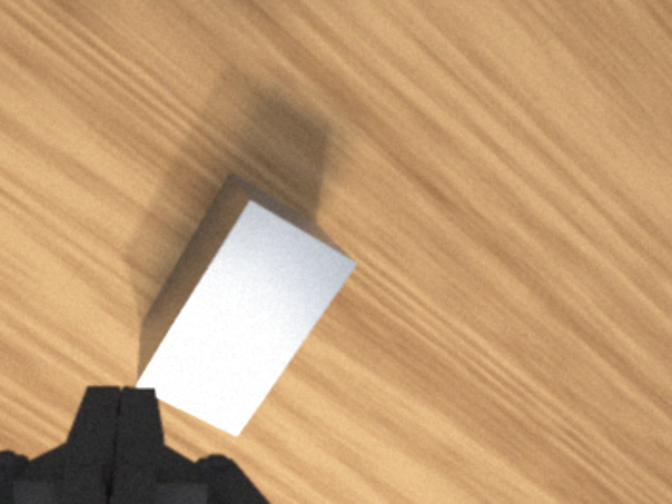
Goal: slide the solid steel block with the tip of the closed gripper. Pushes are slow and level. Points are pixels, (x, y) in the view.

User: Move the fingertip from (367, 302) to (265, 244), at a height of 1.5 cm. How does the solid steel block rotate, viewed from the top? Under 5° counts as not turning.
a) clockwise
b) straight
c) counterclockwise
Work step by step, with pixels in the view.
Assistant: In the view, it goes mostly left.
The center of mass is at (233, 298). Projected to the push's height, it's at (228, 284).
The push's line passes above the center of mass.
Pushing left, above the center of mass, turns it counterclockwise.
Answer: c
